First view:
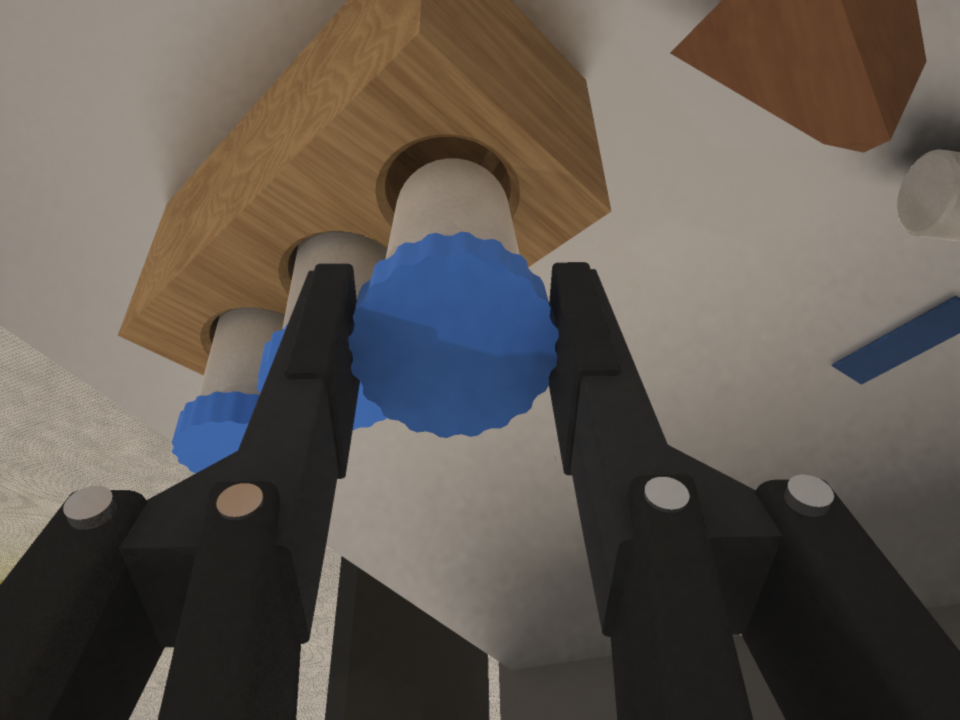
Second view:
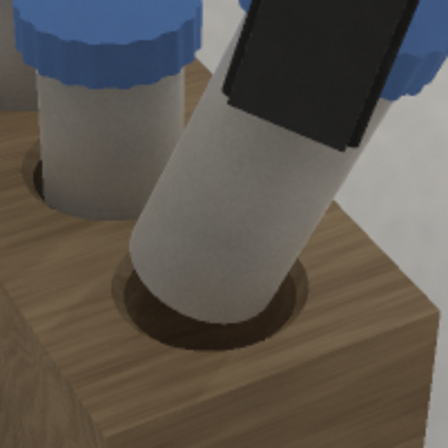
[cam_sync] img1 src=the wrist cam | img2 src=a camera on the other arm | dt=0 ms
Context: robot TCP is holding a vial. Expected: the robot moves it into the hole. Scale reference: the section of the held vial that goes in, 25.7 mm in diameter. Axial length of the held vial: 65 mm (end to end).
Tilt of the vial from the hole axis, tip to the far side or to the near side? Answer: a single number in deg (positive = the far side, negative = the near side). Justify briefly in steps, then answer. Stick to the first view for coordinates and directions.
If it were straight, the vial would be seen about 41° from end-on
It's seen about 19° from end-on
Its rear end leans 41 - 19 = 22° to the near side, so its tip points to the far side
Answer: +22
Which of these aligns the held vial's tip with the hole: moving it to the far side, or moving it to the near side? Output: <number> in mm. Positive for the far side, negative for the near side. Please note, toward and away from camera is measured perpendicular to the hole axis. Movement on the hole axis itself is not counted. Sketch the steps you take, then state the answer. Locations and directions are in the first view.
The first view: tip at (452,213), hole at (448,196)
The second view: tip at (201,266), hole at (210,284)
Let g be the gap along the axis, d the offset away from the first view's camera, and s the offset to the right in the first view
s ≈ 1.1 mm
In the first view it looks 3.9 mm out along the axis: 0.63 g + 0.77 d = 3.9
In the second view it looks -1.7 mm across the axis (right is positive): -0.95 d - 0.31 s = -1.7
Solving: g = 4.4 mm, d = 1.4 mm
Answer: -1.4
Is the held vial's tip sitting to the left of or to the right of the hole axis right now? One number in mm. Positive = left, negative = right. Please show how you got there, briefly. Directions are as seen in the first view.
Tip at (452,213), hole at (448,196)
Gap along the axis ≈ 4.5 mm
Pushed straight in, it lands at (452,200)
Its miss has a component of 4.8 px right
Scale that way ≈ 4.33 px/mm
Offset = 4.8 / 4.33 = 1.1 mm
Answer: -1.1
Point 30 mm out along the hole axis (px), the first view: (446,290)
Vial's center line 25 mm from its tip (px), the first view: (453,254)
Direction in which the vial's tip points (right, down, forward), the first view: [-0.04, -0.50, 0.87]
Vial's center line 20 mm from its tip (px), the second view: (246,186)
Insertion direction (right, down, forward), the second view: [-0.09, 0.81, 0.58]
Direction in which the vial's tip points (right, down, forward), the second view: [-0.44, 0.68, 0.59]
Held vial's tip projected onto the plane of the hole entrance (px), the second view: (201,287)
